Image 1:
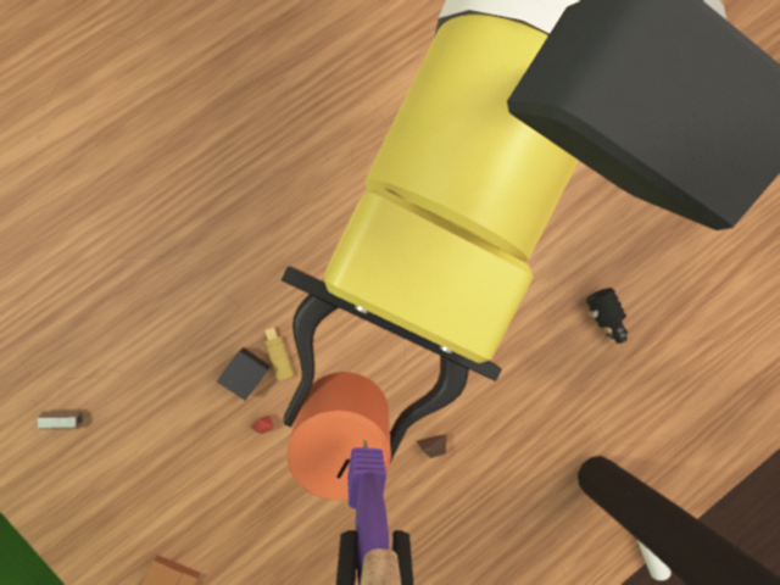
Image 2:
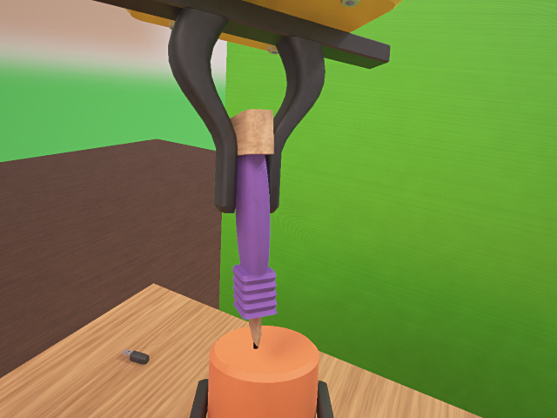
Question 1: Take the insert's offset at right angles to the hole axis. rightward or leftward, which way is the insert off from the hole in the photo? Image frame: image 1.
rightward
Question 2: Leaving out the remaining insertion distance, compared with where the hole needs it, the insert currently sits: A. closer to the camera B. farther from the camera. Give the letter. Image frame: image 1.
A
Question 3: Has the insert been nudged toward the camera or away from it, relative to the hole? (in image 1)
Toward it
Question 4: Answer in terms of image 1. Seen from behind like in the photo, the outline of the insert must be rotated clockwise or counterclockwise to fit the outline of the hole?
clockwise
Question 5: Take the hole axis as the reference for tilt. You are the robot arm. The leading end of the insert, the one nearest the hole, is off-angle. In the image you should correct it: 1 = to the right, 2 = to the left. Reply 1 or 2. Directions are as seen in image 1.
1
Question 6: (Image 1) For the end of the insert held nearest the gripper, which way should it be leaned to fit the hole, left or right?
left
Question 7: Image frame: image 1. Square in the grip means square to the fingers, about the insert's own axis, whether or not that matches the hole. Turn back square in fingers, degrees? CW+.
-5.9°
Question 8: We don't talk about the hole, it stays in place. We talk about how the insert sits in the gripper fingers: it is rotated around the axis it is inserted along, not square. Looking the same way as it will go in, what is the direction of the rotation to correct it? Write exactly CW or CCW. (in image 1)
CCW
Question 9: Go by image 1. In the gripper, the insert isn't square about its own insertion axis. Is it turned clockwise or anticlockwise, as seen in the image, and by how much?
clockwise, 5.9°
